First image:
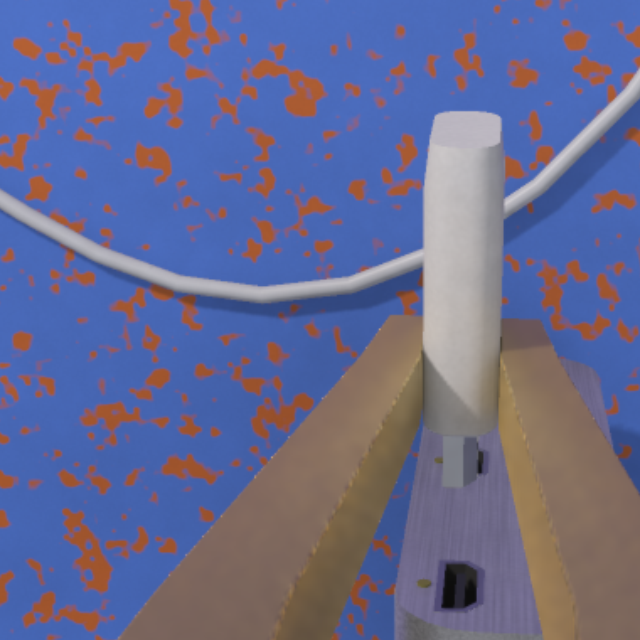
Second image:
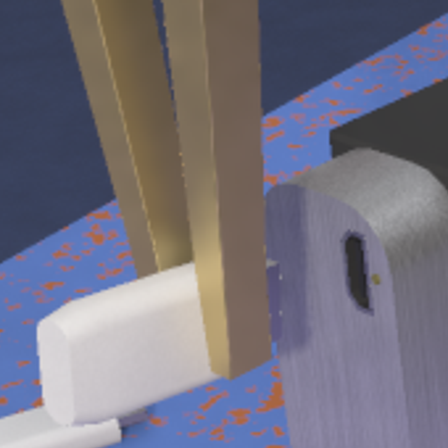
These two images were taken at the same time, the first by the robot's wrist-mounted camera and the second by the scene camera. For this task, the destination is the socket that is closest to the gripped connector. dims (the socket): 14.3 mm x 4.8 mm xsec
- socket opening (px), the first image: [460, 585]
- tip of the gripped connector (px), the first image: [461, 463]
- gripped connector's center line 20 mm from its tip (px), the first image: [463, 328]
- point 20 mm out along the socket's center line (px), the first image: [463, 455]
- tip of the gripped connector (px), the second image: [273, 297]
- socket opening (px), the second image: [356, 271]
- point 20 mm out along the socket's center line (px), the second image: [274, 312]
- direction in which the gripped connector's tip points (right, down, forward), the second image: [0.67, -0.33, 0.66]
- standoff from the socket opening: 20 mm
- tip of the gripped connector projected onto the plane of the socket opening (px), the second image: [355, 256]
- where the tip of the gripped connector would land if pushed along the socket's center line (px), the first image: [458, 595]

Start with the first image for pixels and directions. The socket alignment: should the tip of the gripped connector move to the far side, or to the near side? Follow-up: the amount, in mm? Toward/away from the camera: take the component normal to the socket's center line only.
3 mm to the far side

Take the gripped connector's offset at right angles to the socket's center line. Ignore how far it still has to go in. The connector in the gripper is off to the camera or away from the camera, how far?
To the camera, 3 mm.

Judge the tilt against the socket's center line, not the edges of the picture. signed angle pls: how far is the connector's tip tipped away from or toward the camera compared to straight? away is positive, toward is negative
+6.9°

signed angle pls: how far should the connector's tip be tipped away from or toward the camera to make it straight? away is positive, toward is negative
-6.9°

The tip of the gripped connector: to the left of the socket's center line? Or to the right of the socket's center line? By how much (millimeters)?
0 mm

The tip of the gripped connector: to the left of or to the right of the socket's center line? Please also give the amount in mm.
0 mm

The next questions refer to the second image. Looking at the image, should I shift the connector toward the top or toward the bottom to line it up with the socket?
Shift it toward the bottom of the image.

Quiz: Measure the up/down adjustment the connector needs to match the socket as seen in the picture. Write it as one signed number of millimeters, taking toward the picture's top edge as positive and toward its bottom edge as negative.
-2 mm
